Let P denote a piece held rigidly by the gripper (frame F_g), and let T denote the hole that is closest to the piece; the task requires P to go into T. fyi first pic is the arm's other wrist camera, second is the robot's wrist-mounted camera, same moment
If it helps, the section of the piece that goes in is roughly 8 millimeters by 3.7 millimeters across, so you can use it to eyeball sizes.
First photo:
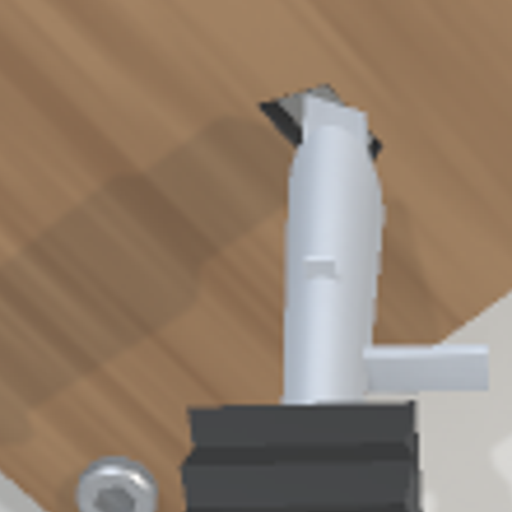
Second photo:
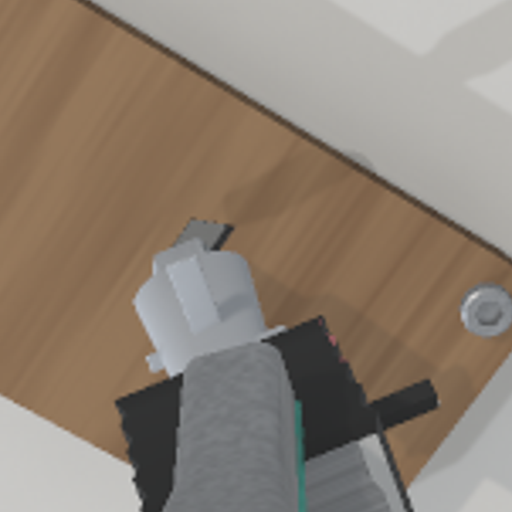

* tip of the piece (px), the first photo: (339, 145)
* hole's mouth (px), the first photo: (329, 135)
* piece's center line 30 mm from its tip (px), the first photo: (319, 465)
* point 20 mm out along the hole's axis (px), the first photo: (315, 290)
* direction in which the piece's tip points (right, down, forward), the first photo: [0.01, -0.76, 0.65]
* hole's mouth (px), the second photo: (195, 249)
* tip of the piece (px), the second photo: (181, 260)
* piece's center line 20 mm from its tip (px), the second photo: (212, 339)
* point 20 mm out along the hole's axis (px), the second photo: (196, 334)
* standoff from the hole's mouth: 0.004 m
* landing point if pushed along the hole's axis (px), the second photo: (181, 245)
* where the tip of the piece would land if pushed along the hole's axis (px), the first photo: (341, 118)
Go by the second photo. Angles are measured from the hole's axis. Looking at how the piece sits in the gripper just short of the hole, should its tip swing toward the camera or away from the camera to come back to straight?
Its tip should swing 2° toward the camera.
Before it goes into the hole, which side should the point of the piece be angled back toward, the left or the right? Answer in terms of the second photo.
It should be angled back toward the right.
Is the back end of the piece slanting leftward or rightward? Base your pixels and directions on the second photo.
It slants rightward.
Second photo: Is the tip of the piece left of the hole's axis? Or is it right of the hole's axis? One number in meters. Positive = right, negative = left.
-0.001
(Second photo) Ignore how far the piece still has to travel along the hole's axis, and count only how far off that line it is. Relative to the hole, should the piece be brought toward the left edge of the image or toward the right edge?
It should be brought toward the right edge.
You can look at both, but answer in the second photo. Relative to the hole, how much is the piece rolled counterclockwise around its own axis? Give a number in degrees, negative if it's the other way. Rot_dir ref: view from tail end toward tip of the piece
-37
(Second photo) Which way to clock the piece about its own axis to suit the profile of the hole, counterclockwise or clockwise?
counterclockwise
